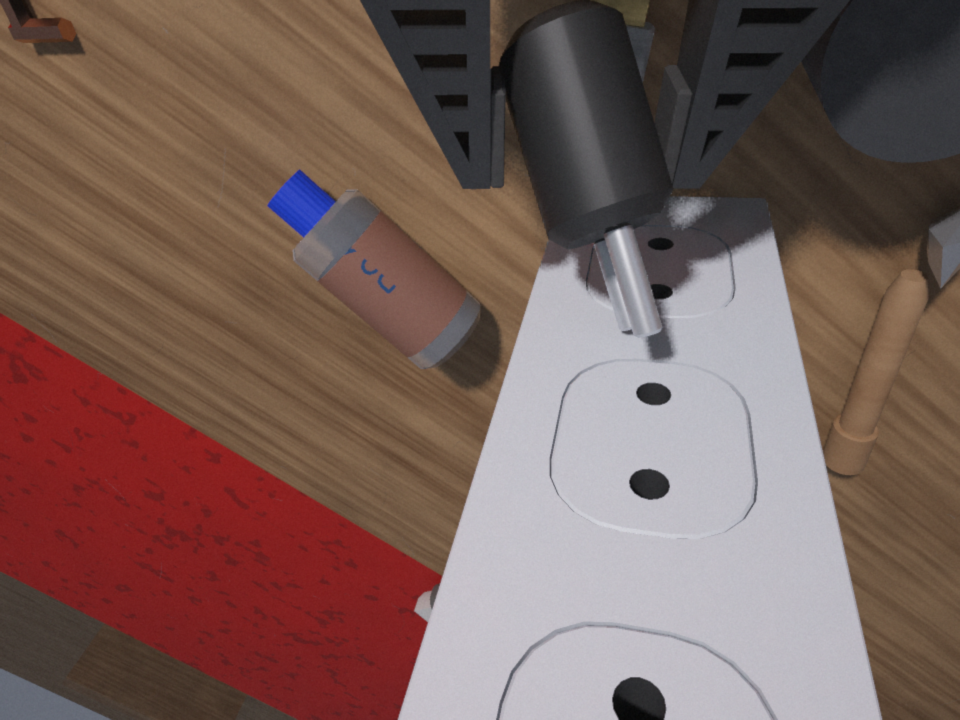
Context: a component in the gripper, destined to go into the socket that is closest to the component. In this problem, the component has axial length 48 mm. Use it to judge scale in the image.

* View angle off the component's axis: 85 deg
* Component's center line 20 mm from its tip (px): [604, 213]
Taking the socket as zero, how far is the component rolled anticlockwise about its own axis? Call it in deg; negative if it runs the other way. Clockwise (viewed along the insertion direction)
15
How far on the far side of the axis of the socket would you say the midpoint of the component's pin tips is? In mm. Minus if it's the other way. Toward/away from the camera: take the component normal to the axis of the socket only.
16.3
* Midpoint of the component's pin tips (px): [639, 331]
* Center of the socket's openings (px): [651, 435]
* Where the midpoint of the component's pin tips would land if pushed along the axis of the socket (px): [636, 365]
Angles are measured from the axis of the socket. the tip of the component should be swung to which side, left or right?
left
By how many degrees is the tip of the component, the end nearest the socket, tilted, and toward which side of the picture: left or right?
21° to the right
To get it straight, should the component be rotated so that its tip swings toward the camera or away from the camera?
Away from the camera
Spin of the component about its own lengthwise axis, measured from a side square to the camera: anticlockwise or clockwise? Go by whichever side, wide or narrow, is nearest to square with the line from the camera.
Anticlockwise
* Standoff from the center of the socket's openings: 7.4 mm
